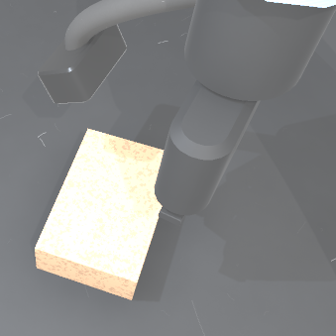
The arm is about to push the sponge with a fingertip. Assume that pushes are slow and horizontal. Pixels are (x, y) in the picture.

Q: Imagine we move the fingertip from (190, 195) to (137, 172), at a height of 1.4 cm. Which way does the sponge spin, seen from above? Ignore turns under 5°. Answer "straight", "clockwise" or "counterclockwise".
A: counterclockwise
